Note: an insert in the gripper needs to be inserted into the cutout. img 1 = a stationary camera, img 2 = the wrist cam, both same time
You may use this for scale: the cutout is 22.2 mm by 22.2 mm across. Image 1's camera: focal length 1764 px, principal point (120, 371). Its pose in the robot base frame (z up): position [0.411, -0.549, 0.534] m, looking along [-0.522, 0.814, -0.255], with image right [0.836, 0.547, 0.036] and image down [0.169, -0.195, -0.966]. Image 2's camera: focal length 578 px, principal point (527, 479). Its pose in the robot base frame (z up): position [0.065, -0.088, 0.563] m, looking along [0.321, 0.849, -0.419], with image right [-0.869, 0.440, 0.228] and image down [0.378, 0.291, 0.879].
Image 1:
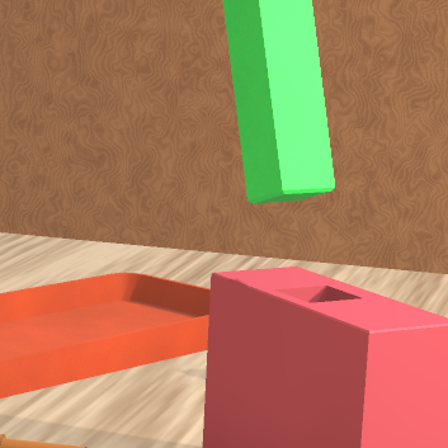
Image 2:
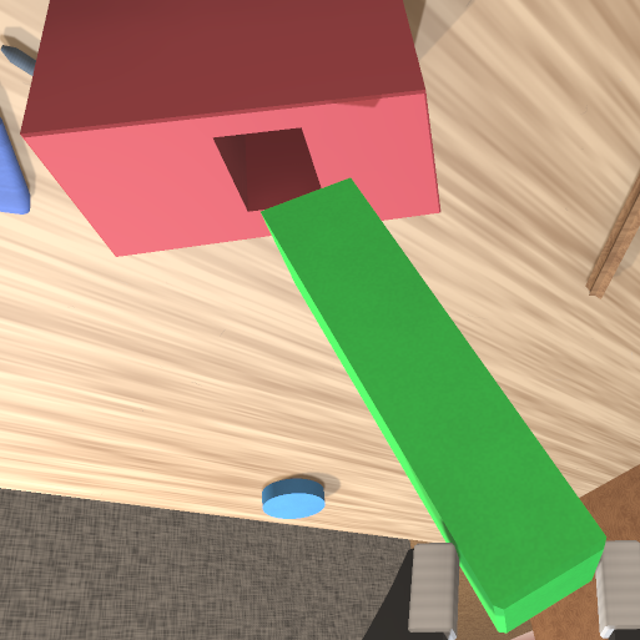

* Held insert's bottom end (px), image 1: (291, 197)
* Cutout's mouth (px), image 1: (318, 294)
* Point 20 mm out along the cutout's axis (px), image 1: (322, 237)
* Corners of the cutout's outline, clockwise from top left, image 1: (274, 289), (326, 285), (363, 298), (310, 303)
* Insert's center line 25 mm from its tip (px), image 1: (282, 126)
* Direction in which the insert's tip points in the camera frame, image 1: [0.12, 0.99, -0.02]
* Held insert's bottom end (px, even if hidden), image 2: (319, 230)
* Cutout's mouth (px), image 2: (273, 171)
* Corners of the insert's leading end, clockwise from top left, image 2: (265, 211), (345, 180), (365, 246), (296, 275)
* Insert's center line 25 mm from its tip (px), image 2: (362, 297)
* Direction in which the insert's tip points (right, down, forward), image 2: [-0.52, -0.77, 0.36]
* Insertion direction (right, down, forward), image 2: [-0.23, -0.88, 0.42]
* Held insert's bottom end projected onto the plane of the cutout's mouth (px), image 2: (310, 146)
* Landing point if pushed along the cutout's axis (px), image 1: (286, 288)

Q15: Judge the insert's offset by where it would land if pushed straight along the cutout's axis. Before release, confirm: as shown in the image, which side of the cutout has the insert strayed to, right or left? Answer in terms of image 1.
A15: Left

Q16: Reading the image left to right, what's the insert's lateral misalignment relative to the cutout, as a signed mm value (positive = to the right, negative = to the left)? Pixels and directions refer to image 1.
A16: -11 mm

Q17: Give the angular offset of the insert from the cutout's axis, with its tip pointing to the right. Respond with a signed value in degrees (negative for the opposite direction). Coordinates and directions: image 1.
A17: 11

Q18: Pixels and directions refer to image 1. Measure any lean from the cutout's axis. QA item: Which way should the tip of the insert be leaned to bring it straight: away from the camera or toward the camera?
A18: The tip should be leaned 15° away from the camera.

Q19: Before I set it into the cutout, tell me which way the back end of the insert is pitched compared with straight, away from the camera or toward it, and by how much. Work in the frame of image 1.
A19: Away from the camera by 15°

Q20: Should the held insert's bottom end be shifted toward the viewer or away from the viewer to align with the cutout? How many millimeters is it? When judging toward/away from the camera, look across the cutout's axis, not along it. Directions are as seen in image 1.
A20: 6 mm toward

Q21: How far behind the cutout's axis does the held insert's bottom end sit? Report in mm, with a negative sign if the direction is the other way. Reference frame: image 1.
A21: 6
